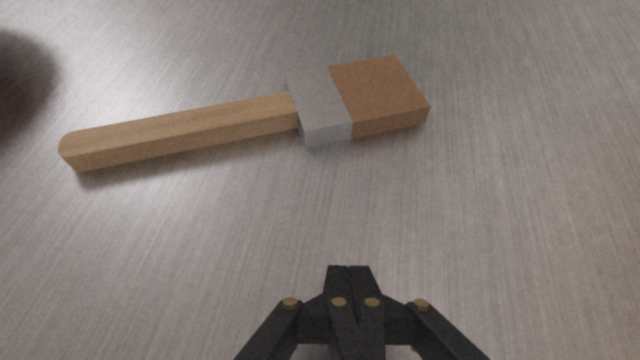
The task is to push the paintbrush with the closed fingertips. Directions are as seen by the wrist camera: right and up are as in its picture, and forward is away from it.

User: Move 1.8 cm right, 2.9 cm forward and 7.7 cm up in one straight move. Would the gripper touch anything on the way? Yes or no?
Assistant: No
